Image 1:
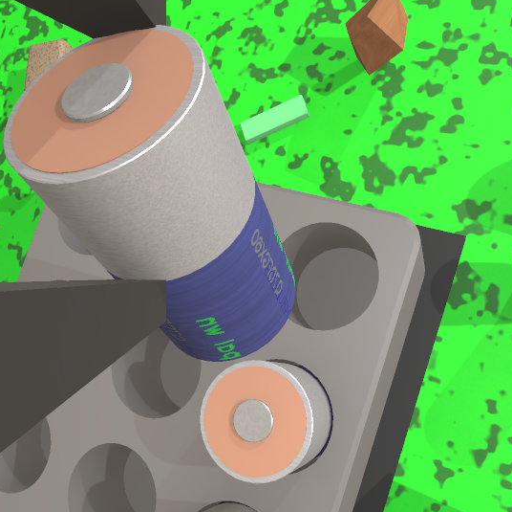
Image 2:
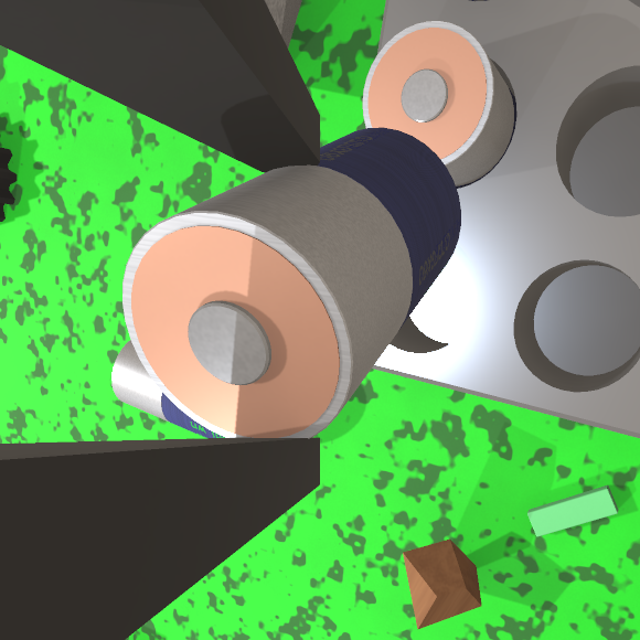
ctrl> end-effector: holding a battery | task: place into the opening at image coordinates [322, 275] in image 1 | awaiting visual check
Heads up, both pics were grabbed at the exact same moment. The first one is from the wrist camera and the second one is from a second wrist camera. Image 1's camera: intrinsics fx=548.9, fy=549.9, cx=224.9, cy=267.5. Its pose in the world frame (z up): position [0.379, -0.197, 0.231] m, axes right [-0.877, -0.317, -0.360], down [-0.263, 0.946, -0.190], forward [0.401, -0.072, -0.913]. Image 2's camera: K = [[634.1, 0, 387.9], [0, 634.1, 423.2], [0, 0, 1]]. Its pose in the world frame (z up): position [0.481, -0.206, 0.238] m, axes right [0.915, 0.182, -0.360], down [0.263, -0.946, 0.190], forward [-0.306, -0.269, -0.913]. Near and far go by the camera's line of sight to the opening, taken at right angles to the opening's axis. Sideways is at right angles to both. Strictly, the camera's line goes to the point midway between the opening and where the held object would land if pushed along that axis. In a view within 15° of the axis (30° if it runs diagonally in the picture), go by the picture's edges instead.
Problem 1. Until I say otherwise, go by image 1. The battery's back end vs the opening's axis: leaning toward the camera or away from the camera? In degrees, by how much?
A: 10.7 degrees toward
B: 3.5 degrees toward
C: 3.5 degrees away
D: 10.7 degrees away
D
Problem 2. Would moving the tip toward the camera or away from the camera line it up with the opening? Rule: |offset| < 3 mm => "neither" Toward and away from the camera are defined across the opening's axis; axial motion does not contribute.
neither
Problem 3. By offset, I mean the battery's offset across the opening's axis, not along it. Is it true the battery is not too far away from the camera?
No
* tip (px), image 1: (227, 296)
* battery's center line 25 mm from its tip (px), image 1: (188, 235)
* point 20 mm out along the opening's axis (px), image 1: (308, 263)
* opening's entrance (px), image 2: (418, 292)
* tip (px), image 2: (382, 215)
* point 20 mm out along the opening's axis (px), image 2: (394, 292)
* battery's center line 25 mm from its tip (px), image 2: (336, 253)
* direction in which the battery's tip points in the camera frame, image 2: [0.31, -0.53, 0.79]
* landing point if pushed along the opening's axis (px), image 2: (452, 236)
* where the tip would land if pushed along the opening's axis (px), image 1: (286, 320)
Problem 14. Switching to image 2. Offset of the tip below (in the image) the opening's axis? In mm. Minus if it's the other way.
-17
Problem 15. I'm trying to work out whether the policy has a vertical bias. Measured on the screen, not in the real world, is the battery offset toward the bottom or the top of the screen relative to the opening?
Top
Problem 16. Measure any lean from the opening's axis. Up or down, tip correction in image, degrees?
Down 20.4°
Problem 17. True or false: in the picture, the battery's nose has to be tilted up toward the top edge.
False
